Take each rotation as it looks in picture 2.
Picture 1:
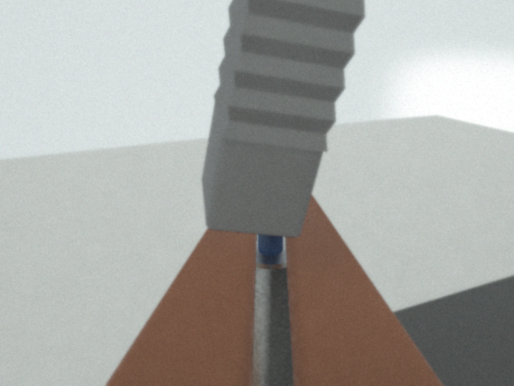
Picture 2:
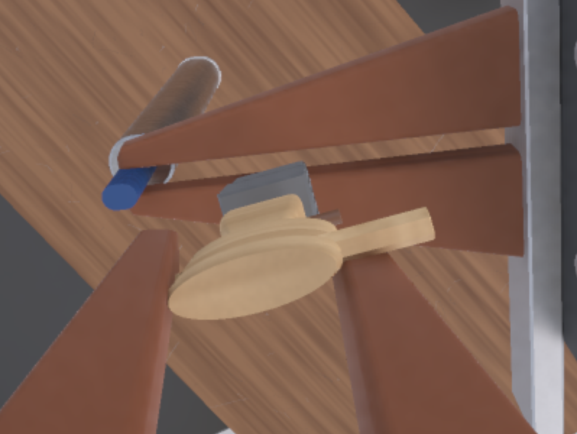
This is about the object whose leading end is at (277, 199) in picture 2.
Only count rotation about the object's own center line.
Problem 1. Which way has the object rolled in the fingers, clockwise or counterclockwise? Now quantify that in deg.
counterclockwise, 16 deg

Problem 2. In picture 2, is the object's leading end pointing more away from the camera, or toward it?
away

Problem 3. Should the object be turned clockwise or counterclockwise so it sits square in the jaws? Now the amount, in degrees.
clockwise, 16 deg
